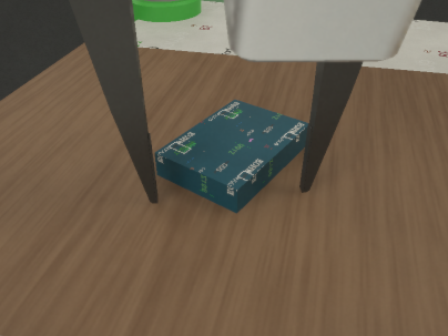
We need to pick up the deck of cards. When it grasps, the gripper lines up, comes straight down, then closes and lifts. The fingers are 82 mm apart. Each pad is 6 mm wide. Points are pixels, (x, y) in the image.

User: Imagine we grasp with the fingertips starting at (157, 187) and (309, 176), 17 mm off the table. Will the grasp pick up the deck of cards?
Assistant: No
